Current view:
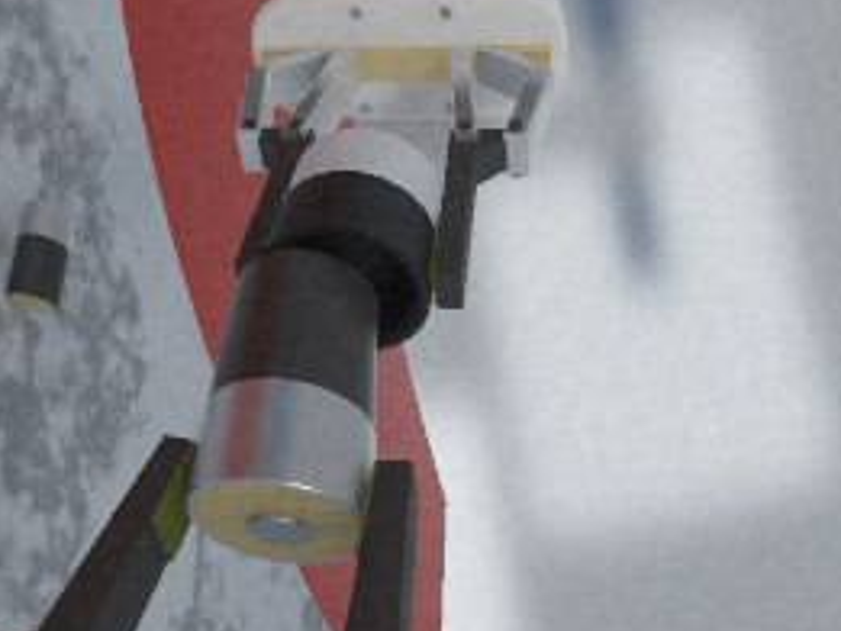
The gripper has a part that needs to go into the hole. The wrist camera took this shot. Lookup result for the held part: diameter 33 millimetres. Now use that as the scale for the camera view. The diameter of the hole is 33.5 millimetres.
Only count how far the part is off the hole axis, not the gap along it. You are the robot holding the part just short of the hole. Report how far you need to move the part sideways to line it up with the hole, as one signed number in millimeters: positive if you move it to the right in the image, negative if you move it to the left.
+7.3 mm
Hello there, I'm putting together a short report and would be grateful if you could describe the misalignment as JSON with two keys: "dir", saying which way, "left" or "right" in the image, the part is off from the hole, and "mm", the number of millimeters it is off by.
{"dir": "left", "mm": 7.3}
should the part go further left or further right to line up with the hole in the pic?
further right
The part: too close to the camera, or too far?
Too far
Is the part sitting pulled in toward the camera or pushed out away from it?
Pushed out away from the camera, 2.8 mm.
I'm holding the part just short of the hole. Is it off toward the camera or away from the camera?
It's off away from the camera.
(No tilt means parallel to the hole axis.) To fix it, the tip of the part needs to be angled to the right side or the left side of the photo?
It needs to be angled to the right side.
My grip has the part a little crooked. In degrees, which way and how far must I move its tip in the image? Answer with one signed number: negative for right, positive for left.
-5°
